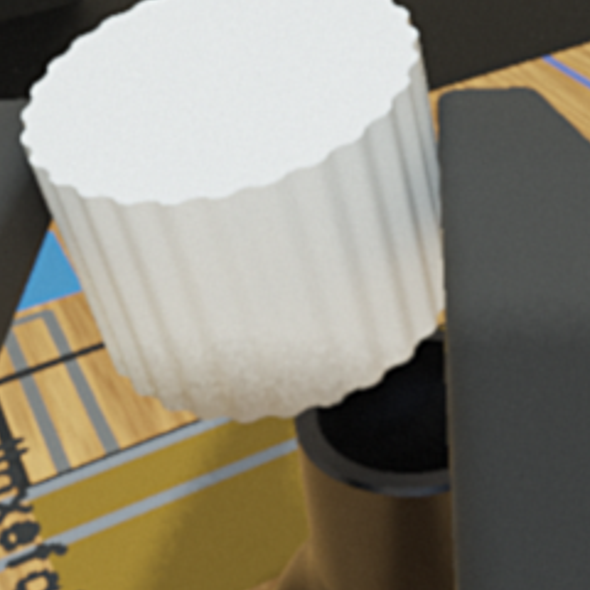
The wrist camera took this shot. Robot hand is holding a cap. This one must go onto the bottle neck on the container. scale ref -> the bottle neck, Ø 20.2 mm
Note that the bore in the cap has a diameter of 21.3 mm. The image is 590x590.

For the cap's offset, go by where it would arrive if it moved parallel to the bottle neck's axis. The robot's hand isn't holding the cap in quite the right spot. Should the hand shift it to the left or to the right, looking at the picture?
It should shift it to the right.

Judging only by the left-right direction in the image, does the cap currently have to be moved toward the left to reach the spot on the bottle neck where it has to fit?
No

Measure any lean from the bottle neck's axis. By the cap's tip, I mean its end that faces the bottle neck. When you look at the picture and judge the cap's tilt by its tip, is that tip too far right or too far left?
The tip is too far right.

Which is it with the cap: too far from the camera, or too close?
Too close to the camera, 0.7 mm.

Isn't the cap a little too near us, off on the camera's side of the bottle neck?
Yes

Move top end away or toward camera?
away

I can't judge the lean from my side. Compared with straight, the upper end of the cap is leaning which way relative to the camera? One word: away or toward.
toward

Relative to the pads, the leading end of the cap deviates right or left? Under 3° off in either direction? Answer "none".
Right
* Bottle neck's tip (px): (417, 402)
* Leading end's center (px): (281, 280)
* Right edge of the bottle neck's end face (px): (535, 385)
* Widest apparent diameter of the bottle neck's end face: 239 px
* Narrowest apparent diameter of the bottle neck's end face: 157 px
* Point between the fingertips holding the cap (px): (253, 130)
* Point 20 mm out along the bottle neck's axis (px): (396, 187)
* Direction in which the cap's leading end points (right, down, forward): [0.16, 0.83, 0.54]
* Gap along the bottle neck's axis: 13.7 mm
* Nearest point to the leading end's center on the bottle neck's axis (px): (403, 258)
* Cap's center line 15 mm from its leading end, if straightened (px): (255, 103)
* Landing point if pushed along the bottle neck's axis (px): (301, 424)
